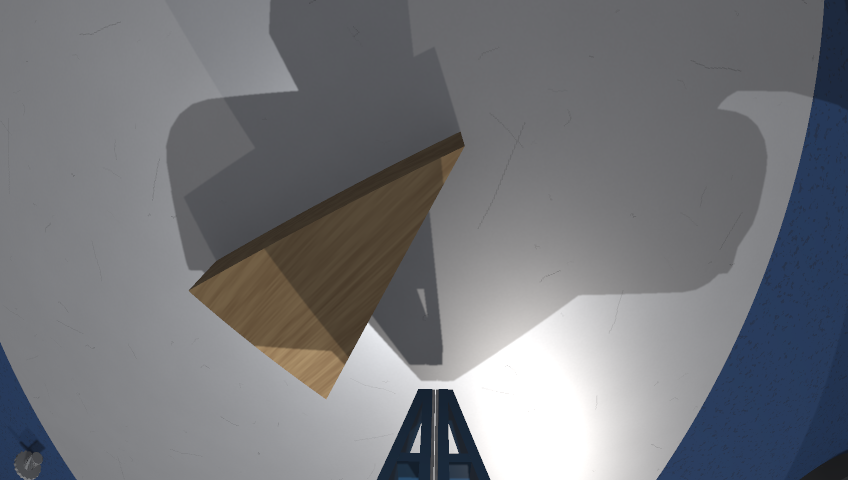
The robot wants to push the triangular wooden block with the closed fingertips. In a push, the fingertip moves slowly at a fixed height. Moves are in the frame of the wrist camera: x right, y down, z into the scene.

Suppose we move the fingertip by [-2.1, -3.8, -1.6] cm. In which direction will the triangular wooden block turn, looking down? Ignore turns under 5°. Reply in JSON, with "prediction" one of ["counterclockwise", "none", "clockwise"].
{"prediction": "counterclockwise"}

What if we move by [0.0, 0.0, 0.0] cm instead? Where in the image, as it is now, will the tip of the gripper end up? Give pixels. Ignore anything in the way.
[435, 399]

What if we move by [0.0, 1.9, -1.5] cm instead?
[436, 479]
